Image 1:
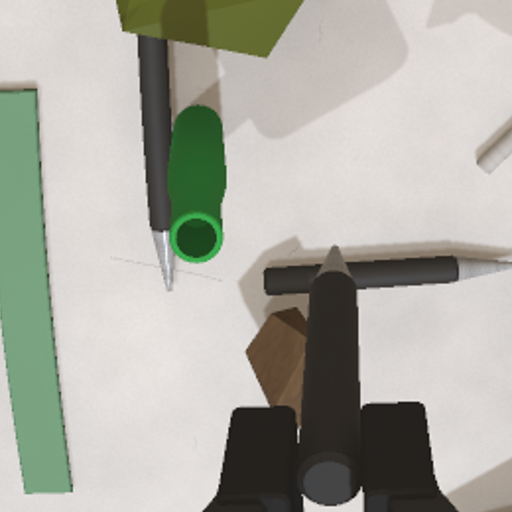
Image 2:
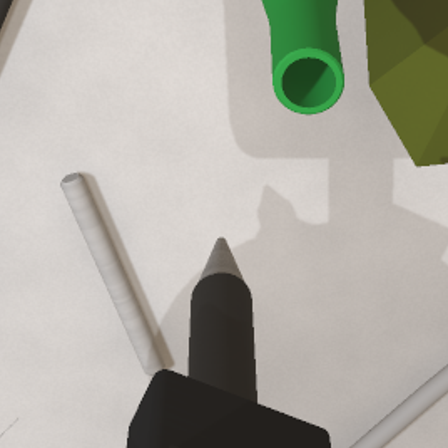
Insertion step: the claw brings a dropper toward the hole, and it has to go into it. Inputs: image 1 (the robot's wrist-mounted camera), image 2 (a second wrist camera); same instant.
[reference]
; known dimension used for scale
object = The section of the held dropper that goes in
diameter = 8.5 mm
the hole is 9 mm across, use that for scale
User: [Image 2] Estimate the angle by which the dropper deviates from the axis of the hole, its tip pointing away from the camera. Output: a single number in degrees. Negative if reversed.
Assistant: 8
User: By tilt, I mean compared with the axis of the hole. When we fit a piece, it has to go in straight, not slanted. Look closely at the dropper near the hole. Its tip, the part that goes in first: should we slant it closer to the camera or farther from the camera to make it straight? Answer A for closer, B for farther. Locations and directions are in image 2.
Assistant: A
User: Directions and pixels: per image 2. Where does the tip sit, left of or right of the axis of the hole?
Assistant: Left
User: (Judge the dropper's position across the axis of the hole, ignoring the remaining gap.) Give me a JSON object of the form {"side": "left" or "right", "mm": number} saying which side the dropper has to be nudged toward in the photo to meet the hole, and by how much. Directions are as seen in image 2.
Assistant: {"side": "right", "mm": 15}
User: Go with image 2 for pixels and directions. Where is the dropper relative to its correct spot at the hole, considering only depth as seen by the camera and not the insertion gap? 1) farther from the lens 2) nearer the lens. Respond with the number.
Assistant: 1
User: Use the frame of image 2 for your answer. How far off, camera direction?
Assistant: 25 mm too far from the camera.
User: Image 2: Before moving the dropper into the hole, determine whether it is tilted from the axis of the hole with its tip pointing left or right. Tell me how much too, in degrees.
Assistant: Left, 1°
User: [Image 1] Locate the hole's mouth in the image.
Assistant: [196, 238]
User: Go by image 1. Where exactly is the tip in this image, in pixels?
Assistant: [334, 248]
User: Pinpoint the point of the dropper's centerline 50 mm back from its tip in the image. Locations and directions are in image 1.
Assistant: [331, 359]
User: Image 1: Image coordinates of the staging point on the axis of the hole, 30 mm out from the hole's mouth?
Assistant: [196, 288]
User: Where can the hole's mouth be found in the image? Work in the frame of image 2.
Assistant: [308, 82]
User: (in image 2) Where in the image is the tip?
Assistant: [221, 241]
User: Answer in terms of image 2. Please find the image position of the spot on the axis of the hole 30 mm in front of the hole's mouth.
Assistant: [317, 170]
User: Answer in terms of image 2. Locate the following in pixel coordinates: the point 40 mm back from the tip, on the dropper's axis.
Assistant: [221, 353]
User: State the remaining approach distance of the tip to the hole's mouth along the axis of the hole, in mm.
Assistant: 8 mm
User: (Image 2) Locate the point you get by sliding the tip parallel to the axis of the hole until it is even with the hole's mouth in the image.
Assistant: [221, 219]
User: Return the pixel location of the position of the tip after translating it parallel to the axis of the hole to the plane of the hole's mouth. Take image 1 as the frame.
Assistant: [330, 237]
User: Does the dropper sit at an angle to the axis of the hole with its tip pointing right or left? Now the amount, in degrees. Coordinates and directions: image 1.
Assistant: Right, 8°
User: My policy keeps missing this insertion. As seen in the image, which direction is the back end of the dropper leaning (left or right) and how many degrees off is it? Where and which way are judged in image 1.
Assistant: Left, 8 degrees
